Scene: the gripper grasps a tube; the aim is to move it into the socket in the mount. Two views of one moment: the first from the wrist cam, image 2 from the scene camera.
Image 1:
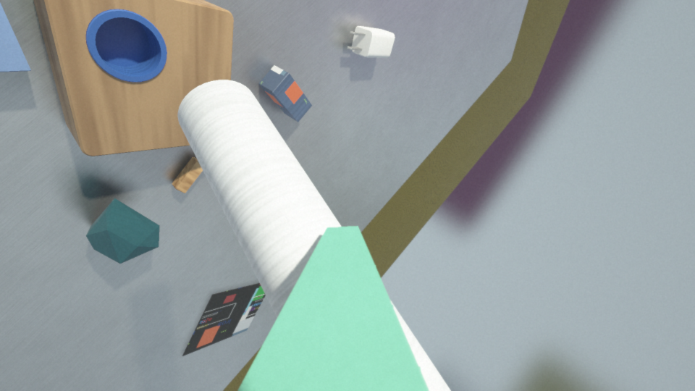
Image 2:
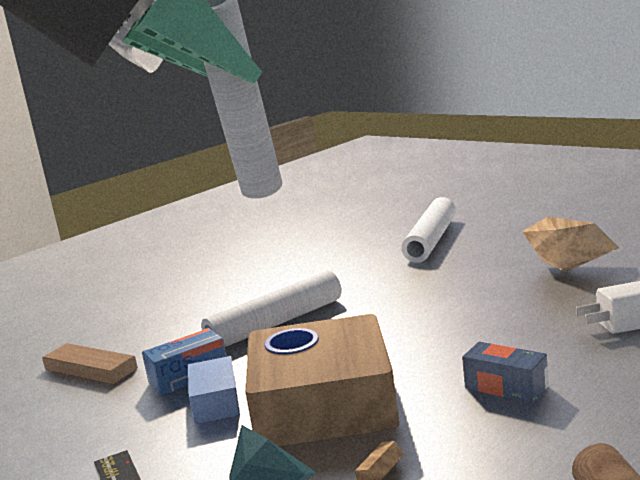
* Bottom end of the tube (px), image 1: (219, 113)
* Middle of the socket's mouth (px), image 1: (130, 48)
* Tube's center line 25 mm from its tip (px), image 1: (254, 172)
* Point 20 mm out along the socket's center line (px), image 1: (146, 61)
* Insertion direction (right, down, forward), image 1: [-0.71, -0.53, 0.47]
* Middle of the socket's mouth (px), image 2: (291, 339)
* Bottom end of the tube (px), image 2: (261, 186)
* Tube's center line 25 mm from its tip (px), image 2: (251, 148)
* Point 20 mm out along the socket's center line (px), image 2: (286, 308)
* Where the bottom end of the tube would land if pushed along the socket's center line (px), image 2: (286, 336)
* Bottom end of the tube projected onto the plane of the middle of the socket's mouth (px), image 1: (121, 35)

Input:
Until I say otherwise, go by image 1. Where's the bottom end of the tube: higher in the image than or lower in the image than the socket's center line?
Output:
Higher

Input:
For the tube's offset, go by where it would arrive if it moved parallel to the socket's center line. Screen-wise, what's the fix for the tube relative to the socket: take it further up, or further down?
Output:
Take it further down on the screen.

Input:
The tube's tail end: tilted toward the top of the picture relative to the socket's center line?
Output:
No
